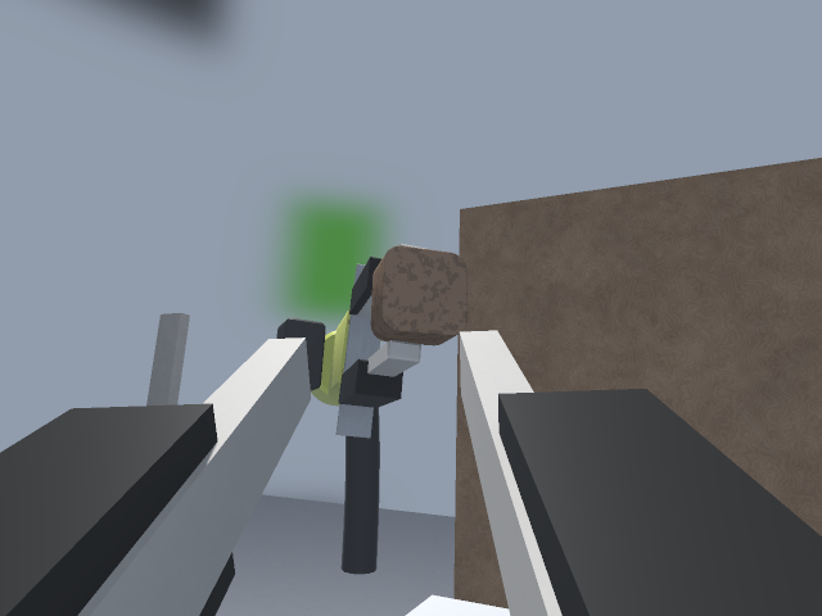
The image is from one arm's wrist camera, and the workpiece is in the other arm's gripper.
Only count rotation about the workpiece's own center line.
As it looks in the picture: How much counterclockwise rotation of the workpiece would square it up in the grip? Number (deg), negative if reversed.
-3.6
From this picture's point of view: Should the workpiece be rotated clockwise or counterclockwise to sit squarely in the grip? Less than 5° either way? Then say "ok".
ok
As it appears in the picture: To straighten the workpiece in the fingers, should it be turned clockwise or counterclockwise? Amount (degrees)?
3.6° clockwise
